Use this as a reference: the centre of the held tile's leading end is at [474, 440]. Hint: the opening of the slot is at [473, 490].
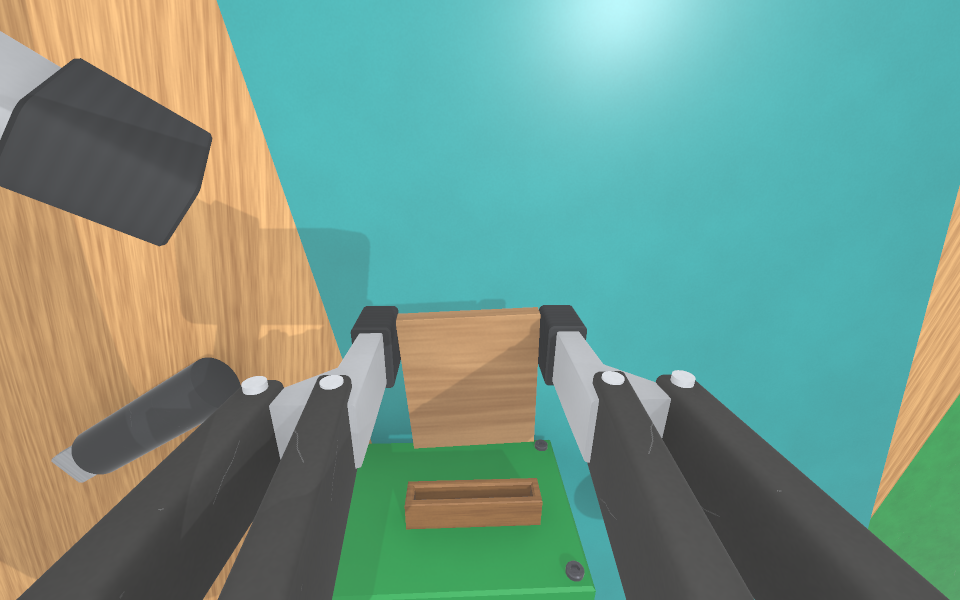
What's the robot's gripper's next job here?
Swing the held tile's tail end 2° to the right and 6° further from the camera, pivoting on its leading end. Move the held tile 3.7 mm nearer to the camera. Then push it straight in.
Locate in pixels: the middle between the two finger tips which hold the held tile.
[469, 333]
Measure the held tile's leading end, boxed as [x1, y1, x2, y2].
[414, 432, 533, 448]
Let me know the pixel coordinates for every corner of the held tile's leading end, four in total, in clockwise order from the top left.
[415, 439], [531, 432], [533, 441], [414, 448]
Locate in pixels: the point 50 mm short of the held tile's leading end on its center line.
[468, 321]
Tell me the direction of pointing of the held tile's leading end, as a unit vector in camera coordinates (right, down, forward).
[0.03, 0.88, 0.48]
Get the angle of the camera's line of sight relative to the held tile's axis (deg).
43°
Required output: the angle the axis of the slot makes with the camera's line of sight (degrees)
43°
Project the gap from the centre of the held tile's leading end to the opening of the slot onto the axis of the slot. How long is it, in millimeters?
19.9 mm
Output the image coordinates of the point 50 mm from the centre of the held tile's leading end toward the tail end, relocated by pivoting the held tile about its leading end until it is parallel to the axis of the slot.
[475, 312]
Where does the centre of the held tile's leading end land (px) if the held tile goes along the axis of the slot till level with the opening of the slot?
[473, 482]
